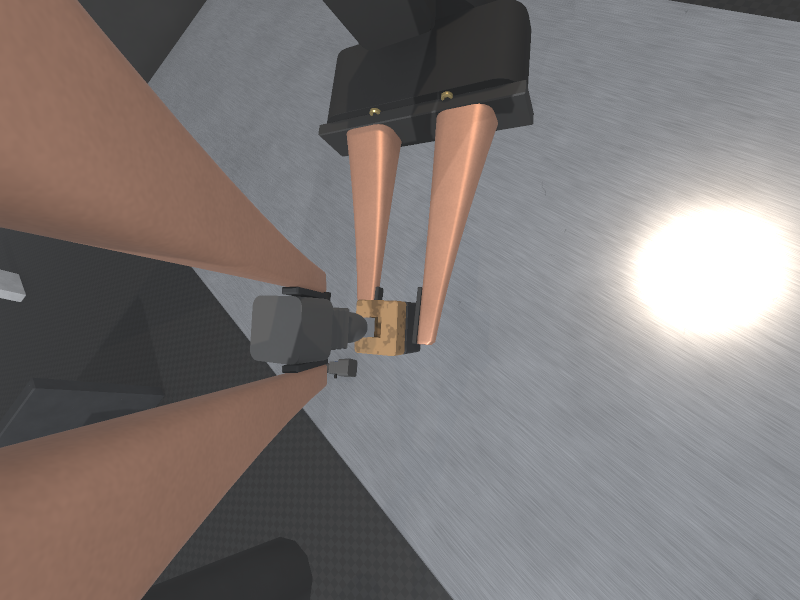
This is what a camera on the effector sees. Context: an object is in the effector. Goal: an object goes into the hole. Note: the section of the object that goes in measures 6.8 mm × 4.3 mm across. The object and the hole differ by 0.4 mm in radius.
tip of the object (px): (369, 327)
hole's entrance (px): (375, 327)
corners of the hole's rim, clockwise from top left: (369, 316), (381, 317), (380, 337), (368, 336)
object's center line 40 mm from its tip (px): (291, 328)
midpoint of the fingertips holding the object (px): (321, 328)
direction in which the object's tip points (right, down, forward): [0.44, 0.06, 0.90]
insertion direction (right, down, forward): [0.44, 0.06, 0.90]
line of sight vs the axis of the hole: 31 degrees
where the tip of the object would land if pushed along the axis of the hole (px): (375, 326)

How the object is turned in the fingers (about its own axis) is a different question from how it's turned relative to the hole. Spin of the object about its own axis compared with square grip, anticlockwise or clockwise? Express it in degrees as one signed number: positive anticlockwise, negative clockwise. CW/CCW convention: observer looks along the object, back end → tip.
-4

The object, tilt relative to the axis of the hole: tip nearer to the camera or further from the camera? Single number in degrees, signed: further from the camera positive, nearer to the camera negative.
0
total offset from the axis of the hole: 0.1 mm
